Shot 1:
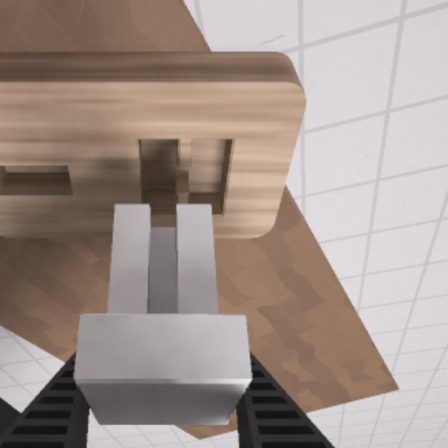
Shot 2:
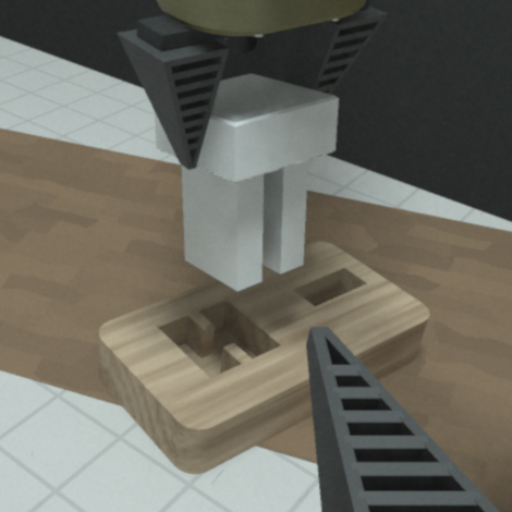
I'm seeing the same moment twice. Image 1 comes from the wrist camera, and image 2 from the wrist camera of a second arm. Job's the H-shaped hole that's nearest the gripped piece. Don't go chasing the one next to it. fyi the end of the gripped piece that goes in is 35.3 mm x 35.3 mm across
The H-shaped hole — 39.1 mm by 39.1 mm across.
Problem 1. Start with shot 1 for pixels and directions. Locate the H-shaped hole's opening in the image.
[183, 181]

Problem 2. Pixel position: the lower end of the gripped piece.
[163, 235]

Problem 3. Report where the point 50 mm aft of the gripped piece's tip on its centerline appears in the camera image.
[162, 349]

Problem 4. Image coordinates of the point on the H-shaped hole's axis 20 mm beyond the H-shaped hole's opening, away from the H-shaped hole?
[185, 209]

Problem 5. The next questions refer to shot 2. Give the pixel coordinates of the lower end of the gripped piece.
[243, 262]

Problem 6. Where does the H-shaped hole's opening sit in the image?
[219, 334]

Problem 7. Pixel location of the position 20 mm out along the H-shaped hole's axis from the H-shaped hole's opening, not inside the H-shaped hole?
[223, 298]

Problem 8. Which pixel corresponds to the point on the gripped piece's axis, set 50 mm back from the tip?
[243, 148]

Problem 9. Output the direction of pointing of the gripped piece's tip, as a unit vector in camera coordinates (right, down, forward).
[0.05, 0.87, 0.49]

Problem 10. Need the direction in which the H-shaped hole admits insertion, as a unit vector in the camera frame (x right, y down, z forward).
[-0.03, 0.80, 0.60]

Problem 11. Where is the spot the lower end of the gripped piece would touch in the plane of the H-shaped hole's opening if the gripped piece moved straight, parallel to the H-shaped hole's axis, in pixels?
[235, 327]

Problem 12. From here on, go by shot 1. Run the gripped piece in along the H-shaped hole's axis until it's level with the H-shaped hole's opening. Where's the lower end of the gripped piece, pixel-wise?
[163, 181]

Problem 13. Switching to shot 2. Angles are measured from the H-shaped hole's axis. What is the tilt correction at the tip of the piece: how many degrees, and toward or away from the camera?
7° away from the camera

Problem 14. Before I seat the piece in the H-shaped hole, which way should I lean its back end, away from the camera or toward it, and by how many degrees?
Toward the camera, by 7 degrees.

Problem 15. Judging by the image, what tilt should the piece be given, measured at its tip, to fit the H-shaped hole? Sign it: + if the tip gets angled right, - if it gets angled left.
-6°

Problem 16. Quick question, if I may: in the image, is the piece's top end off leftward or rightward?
It is off 6° leftward.

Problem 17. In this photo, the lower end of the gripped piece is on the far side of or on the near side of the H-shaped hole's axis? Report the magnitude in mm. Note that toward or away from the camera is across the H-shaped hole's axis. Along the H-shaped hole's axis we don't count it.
Far side, 7 mm

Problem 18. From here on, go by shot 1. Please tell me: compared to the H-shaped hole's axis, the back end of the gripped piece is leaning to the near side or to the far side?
Far side

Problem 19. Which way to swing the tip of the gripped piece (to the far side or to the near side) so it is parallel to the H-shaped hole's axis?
Far side
